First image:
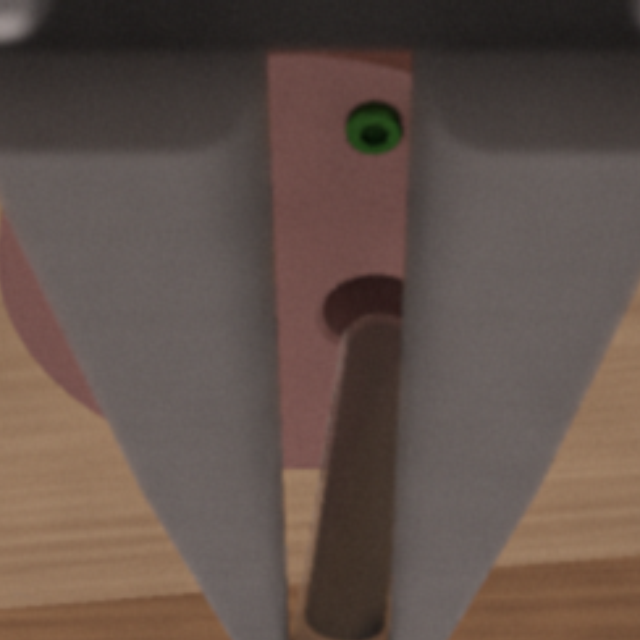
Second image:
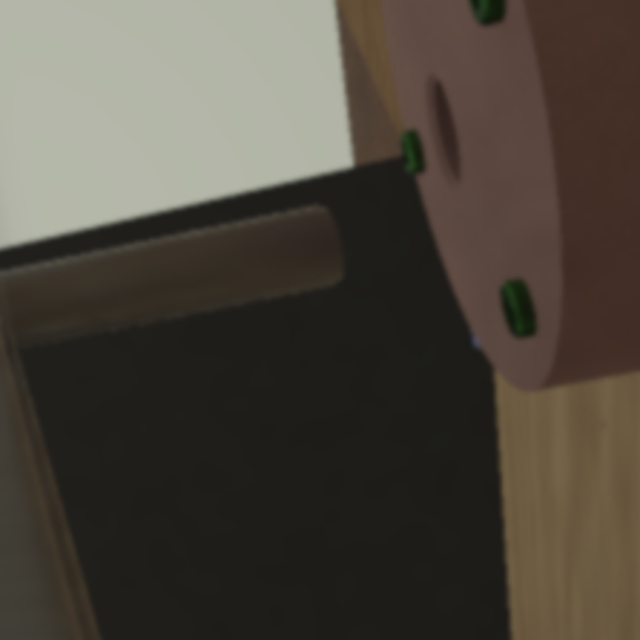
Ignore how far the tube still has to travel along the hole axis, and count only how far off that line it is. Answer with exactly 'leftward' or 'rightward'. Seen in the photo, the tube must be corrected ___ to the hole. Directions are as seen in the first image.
leftward

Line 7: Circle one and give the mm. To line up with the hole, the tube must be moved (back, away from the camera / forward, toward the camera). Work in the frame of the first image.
Back, away from the camera, 14.8 mm

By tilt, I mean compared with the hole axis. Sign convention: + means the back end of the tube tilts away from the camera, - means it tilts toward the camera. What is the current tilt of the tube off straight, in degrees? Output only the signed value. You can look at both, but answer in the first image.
-6

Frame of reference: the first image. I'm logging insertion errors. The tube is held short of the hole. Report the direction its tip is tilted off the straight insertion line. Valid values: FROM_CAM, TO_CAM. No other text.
FROM_CAM

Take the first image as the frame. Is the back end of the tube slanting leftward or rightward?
It slants leftward.

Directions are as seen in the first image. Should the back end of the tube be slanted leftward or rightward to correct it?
It should be slanted rightward.

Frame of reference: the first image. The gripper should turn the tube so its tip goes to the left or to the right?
So the tip goes to the left.
